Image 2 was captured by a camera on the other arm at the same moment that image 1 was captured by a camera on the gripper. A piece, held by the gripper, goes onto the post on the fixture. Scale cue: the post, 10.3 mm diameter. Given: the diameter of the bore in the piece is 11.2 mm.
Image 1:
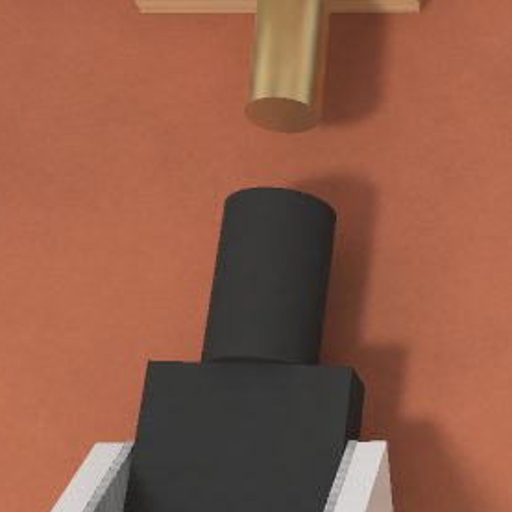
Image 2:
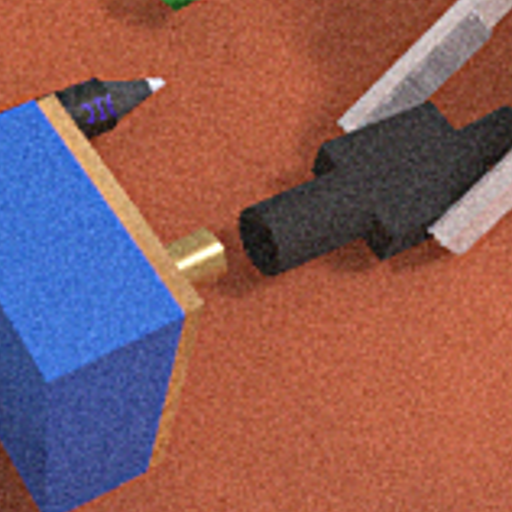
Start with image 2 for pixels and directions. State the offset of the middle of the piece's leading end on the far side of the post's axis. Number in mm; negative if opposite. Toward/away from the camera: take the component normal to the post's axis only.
+4.5

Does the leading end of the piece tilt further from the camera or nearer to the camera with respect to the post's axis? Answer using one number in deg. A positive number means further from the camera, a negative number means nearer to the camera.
-1

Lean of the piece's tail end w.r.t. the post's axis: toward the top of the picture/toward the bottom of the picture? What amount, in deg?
down, 3 degrees

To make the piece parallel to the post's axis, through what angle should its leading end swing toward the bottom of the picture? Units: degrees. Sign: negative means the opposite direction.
+3

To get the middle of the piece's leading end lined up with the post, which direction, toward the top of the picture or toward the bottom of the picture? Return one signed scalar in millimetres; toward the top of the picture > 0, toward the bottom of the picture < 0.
+2.4

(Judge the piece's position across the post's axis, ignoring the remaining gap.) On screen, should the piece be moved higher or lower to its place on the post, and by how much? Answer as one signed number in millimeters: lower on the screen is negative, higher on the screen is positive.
+2.4 mm
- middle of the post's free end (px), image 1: (282, 115)
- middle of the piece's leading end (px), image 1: (281, 208)
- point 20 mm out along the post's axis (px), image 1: (268, 246)
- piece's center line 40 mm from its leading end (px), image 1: (243, 490)
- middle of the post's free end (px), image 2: (211, 252)
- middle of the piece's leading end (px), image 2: (258, 242)
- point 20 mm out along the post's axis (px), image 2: (293, 212)
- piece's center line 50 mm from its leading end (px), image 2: (438, 163)
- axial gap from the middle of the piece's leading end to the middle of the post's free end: 12.0 mm
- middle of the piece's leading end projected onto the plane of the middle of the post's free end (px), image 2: (209, 266)
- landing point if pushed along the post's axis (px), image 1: (289, 133)
